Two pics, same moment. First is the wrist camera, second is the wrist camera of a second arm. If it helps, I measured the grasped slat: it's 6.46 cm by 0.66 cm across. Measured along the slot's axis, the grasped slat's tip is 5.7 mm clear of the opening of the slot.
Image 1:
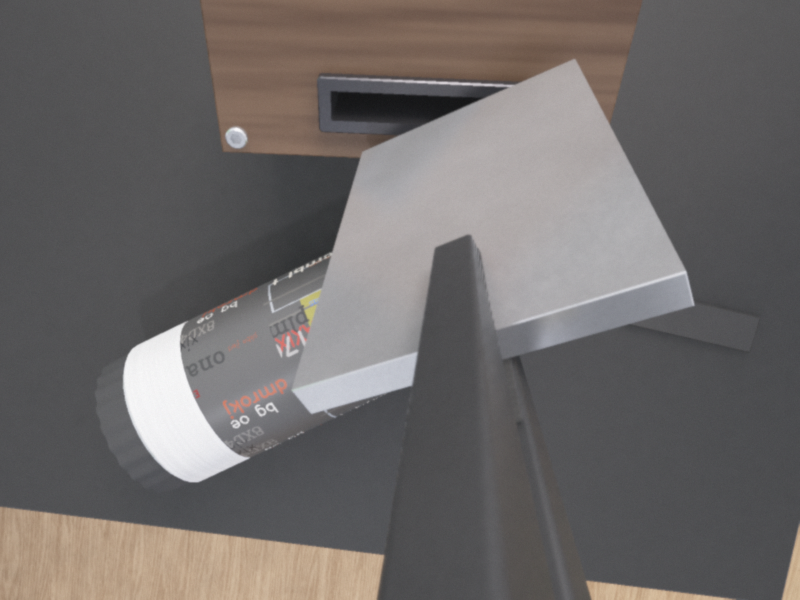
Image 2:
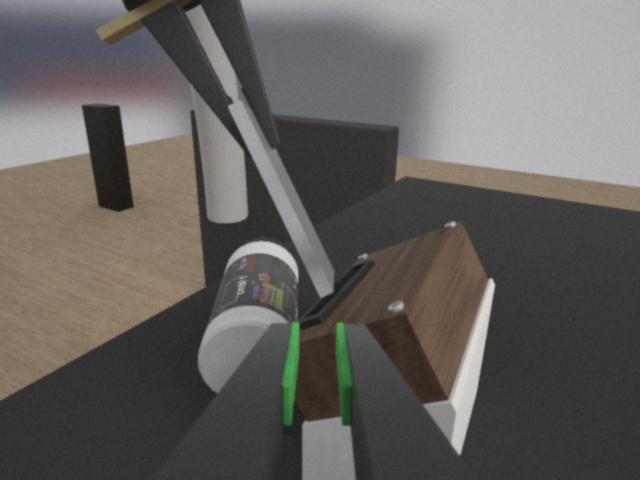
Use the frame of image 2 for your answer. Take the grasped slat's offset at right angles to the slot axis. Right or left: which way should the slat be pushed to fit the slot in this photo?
It should be pushed to the right.

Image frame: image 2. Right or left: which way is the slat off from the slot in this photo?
It's off to the left.

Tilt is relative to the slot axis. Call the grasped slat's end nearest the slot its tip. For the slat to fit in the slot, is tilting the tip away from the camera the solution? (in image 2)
Yes

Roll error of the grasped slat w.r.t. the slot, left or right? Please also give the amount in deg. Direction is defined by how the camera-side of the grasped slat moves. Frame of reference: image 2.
Right, 28 degrees

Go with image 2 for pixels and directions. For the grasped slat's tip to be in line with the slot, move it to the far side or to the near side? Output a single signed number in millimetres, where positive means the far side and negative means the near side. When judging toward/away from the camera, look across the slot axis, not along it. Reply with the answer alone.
5

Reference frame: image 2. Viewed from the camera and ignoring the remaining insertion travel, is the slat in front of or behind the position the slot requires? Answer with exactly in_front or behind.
in_front

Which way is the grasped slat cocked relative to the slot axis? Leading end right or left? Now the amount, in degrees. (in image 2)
Left, 1 degree
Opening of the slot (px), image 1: (444, 111)
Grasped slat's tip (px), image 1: (466, 118)
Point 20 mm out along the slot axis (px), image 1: (448, 137)
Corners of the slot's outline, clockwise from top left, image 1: (330, 90), (560, 101), (554, 130), (331, 120)
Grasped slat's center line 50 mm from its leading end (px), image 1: (469, 203)
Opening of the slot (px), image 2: (337, 287)
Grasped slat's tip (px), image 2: (328, 283)
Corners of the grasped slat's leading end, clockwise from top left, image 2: (324, 276), (334, 271), (333, 292), (320, 298)
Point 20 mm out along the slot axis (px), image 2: (321, 255)
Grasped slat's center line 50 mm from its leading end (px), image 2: (287, 198)
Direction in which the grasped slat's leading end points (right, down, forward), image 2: [0.43, 0.90, 0.06]
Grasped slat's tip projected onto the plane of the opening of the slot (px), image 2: (333, 292)
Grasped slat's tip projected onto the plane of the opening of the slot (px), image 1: (464, 111)
